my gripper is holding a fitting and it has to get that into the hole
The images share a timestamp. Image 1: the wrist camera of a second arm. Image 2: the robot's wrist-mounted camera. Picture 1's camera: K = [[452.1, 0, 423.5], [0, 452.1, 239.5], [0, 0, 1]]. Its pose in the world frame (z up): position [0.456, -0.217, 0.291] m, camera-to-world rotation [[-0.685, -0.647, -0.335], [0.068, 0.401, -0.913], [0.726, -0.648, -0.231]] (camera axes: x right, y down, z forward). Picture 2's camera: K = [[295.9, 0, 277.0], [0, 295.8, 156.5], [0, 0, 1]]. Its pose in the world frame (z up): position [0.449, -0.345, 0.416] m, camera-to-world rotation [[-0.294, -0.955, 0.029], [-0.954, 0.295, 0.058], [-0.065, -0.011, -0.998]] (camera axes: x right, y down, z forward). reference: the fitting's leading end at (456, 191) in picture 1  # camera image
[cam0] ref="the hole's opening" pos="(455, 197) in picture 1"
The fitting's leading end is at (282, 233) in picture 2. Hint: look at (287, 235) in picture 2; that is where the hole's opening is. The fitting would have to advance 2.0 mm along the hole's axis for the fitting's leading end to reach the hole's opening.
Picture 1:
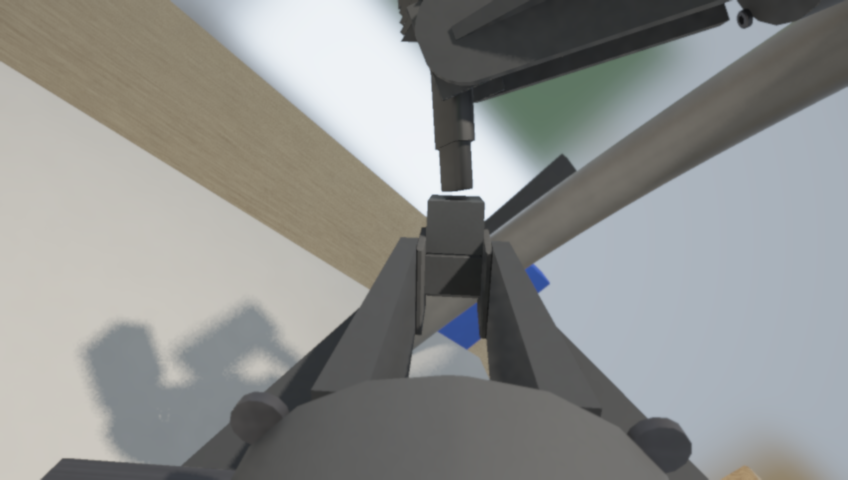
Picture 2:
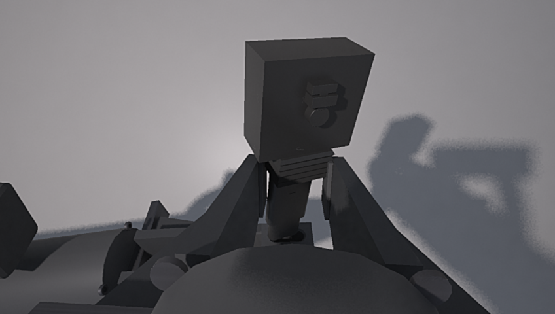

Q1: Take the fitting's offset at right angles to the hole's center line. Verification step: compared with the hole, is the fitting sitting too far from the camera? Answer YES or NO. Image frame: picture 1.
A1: NO

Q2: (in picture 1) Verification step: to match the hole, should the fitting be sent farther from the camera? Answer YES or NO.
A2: YES

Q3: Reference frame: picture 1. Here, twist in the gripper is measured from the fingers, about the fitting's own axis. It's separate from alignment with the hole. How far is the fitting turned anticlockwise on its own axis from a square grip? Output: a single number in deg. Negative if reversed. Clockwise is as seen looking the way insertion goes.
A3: 26

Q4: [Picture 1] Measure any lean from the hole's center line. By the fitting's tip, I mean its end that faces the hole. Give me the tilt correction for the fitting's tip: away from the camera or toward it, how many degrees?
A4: Away from the camera, 6°

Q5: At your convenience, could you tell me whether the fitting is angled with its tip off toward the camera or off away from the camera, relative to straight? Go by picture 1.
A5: Toward

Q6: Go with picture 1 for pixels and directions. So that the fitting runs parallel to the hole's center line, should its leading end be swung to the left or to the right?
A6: Left

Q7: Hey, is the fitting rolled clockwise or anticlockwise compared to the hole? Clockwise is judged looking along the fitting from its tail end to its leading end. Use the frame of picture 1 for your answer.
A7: Anticlockwise
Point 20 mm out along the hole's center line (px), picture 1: (459, 120)
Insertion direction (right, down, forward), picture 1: [-0.03, 0.99, 0.17]
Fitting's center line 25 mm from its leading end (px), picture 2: (288, 195)
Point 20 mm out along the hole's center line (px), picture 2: (287, 210)
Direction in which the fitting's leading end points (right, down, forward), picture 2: [-0.08, 0.79, 0.61]
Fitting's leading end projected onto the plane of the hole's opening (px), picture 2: (282, 235)
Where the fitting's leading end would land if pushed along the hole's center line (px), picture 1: (456, 198)

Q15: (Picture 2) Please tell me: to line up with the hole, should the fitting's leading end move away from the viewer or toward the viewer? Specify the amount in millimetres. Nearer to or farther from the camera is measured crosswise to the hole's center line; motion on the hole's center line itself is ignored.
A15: 0 mm
